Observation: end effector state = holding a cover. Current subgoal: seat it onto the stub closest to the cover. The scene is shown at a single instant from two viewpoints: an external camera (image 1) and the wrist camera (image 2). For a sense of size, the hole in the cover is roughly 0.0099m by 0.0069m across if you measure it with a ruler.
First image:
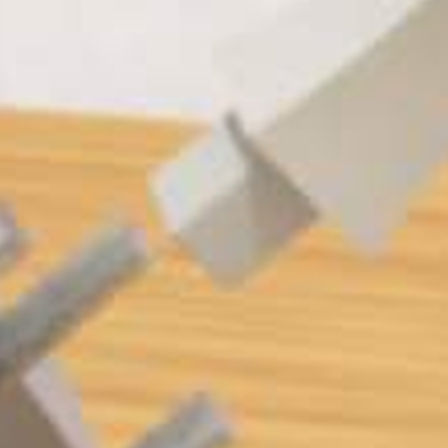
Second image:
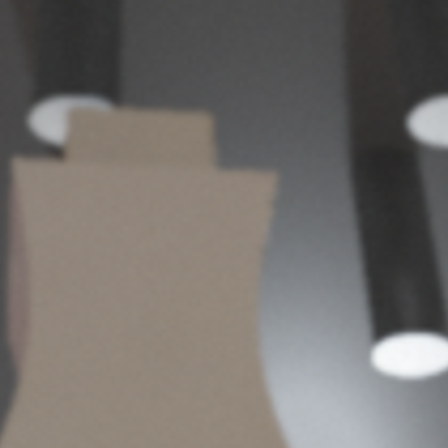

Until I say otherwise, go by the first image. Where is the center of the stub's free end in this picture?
[138, 237]
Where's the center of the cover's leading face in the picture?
[187, 236]
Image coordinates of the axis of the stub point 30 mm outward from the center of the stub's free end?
[340, 67]
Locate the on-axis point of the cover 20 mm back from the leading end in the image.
[324, 123]
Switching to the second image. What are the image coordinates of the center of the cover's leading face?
[136, 152]
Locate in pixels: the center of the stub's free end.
[76, 121]
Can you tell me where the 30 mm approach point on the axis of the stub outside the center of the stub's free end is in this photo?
[67, 343]
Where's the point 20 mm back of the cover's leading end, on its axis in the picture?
[136, 298]
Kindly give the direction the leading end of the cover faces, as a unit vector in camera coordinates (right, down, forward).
[0.00, -0.70, 0.71]
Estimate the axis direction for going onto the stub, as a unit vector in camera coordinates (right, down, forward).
[0.00, -0.71, 0.71]
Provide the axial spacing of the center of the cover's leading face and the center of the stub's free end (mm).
5.1
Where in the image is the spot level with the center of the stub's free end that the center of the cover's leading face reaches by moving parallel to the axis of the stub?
[136, 118]
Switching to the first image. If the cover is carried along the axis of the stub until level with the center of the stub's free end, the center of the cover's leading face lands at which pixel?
[152, 266]
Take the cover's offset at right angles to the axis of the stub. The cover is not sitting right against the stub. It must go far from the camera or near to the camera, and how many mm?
Far from the camera, by 4.9 mm.
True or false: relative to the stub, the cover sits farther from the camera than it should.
False
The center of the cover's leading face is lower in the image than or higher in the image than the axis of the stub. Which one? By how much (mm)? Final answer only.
3.5 mm lower
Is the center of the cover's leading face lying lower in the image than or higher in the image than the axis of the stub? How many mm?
3.5 mm lower
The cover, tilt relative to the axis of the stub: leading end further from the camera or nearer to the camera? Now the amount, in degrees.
0°
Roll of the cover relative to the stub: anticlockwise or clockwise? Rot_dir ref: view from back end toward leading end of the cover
Clockwise
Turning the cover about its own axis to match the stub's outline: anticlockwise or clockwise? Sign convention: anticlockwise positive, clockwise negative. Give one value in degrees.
+4
